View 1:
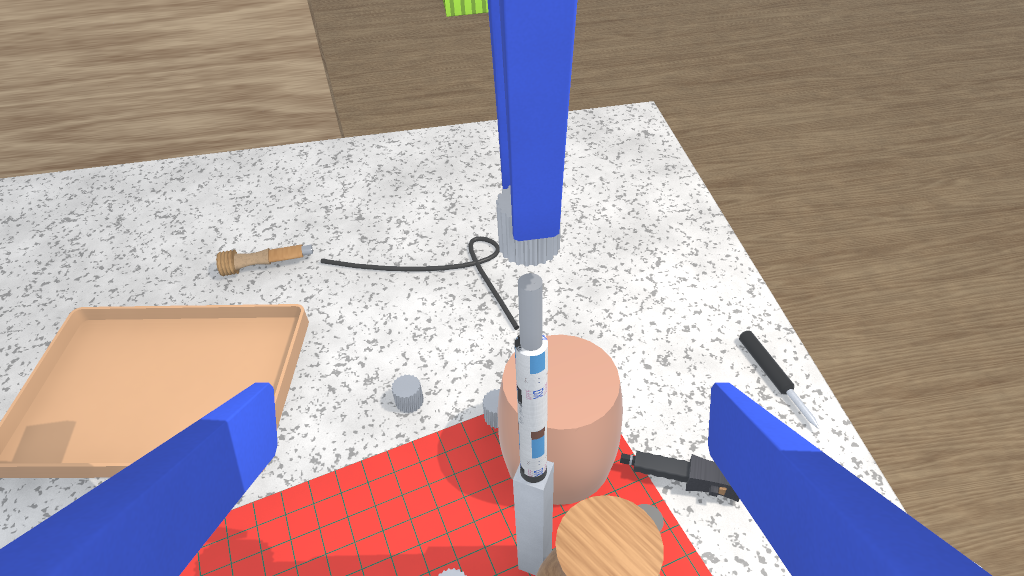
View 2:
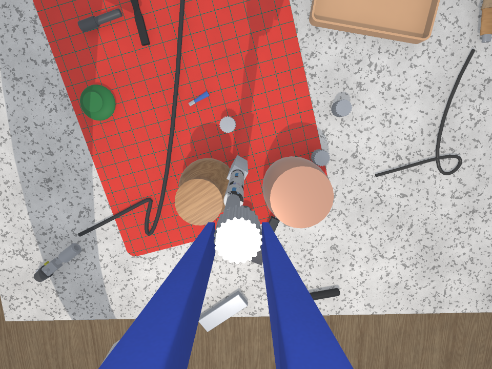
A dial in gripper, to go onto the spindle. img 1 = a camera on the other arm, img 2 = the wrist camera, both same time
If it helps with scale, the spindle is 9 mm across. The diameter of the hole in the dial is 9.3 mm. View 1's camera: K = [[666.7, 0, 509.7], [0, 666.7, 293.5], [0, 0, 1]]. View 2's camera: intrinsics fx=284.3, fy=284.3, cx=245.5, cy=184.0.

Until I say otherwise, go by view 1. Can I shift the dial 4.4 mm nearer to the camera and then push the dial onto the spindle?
Yes. It's already straight, so go ahead.
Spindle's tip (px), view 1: [530, 281]
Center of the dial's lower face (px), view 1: [529, 245]
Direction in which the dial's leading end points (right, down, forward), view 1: [0.04, 0.70, 0.71]
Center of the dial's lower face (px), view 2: [238, 225]
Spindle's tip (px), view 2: [231, 216]
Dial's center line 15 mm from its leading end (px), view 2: [238, 236]
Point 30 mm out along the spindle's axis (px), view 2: [227, 236]
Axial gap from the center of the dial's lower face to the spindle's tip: 13.5 mm
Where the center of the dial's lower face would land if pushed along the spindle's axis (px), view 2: [239, 217]
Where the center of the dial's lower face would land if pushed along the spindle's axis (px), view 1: [529, 273]
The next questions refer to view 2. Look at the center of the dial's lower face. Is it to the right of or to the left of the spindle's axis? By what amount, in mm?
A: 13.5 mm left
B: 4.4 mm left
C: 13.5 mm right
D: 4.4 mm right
D
